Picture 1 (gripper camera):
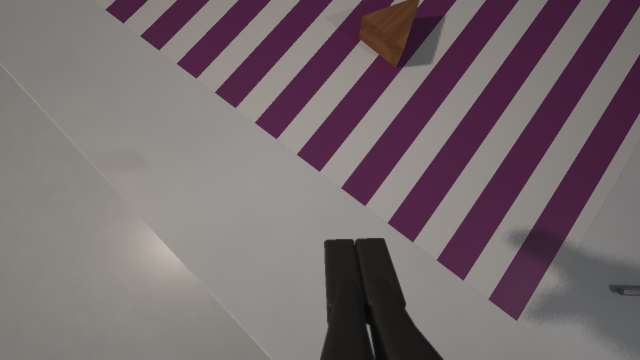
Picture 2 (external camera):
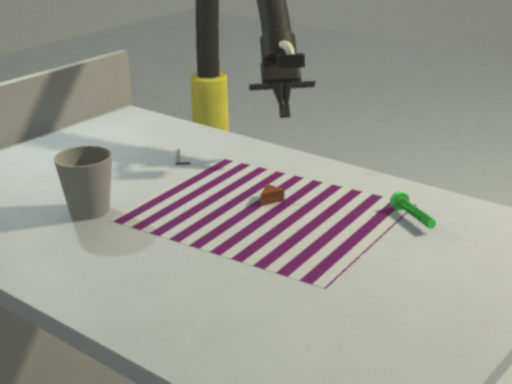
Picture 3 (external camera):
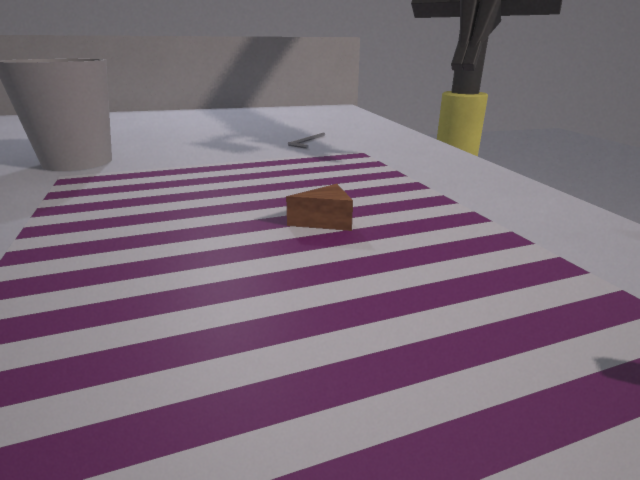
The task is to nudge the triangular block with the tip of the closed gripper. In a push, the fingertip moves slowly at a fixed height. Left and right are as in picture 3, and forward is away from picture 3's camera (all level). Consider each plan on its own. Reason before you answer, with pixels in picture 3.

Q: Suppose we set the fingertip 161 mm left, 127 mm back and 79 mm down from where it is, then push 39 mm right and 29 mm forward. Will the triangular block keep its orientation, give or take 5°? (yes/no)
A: Center of mass: [325, 207]
Path: [247, 215] to [311, 199]
Looking along the push, its line passes 10 mm left of the center of mass.
Pushing on the left turns it clockwise.
Answer: no

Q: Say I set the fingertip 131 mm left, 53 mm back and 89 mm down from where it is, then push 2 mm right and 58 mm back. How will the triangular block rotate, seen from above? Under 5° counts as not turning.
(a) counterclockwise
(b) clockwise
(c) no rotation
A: Center of mass: [325, 207]
Path: [301, 192] to [300, 220]
Looking along the push, its line passes 17 mm right of the center of mass.
Pushing on the right turns it counterclockwise.
Answer: a

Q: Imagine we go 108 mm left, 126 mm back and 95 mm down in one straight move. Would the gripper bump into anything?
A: Path of the gripper's tip: [462, 67] to [332, 237]
Height above the table: 94 mm to -1 mm
After 160 mm, a finger hits the triangular block at [345, 198].
Answer: Yes
